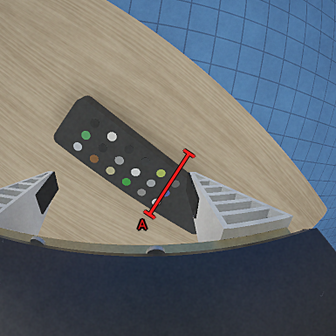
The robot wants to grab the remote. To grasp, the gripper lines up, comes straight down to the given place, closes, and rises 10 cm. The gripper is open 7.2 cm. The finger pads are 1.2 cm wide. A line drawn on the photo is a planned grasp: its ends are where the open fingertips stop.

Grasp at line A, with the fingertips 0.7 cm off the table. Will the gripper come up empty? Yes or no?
No
